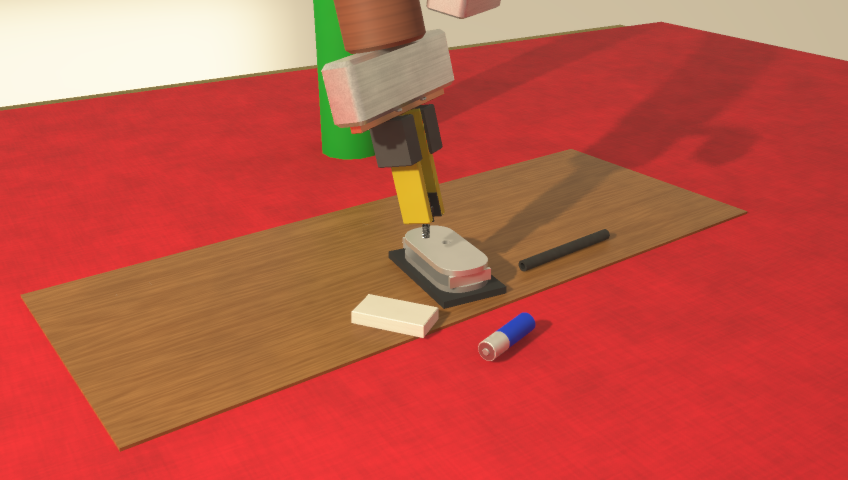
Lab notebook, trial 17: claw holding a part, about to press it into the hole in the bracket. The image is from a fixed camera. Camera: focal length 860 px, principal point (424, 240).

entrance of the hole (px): (446, 242)
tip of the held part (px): (425, 237)
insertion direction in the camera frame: [0.00, 0.91, 0.41]
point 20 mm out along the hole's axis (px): (446, 219)
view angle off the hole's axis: 65°
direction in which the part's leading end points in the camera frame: [0.00, 0.91, 0.41]
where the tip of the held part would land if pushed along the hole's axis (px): (425, 256)
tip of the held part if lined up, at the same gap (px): (446, 223)

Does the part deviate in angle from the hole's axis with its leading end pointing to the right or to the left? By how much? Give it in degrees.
0°

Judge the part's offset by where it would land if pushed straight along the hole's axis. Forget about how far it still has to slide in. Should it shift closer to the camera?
No

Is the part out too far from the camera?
No

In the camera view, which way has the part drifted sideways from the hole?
To the left

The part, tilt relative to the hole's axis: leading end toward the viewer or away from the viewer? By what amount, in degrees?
Hard to tell from this view: somewhere between 23° toward and 11° away. I'd look again from closer, or from another side.
